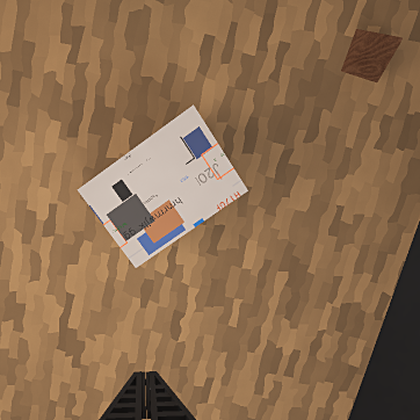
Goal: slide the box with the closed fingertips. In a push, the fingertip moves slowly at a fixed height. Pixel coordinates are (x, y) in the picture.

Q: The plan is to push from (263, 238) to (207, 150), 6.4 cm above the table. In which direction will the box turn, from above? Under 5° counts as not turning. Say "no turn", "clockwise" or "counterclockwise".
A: counterclockwise

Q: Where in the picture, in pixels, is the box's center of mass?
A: (160, 187)
